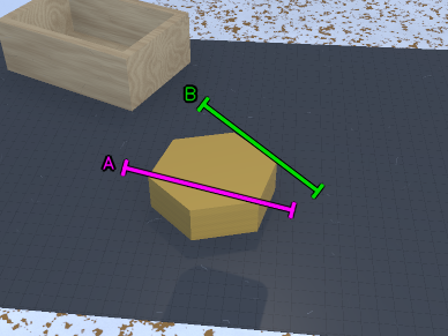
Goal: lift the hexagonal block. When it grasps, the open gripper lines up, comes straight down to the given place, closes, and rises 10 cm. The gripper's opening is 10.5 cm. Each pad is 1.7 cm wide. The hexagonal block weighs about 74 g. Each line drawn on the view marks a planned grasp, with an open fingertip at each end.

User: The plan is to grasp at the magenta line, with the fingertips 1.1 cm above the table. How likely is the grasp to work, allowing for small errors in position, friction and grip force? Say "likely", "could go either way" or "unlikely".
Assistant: likely
